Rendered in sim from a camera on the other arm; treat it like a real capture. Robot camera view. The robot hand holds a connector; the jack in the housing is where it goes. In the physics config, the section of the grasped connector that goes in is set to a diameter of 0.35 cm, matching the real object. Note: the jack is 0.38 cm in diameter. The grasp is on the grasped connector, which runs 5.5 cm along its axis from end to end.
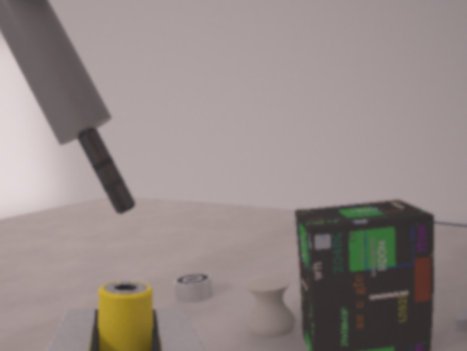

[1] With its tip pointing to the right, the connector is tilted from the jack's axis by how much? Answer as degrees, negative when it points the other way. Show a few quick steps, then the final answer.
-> Tip at [127, 210]
30 mm back along its center line: [39, 44]
If it were straight, that would be at [127, 20]
The difference has a component of 88.5 px to the left
At about 6.39 px/mm, that's 88.5 / 6.39 = 13.8 mm
Its rear end leans asin(13.8 / 30) = 27° that way, so its tip points to the right
So: 27
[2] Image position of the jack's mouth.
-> [125, 287]
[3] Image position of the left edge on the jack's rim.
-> [113, 287]
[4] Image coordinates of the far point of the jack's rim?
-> [125, 284]
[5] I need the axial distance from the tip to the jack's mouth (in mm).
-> 12.1
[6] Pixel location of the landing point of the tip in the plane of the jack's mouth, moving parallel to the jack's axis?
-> [127, 285]
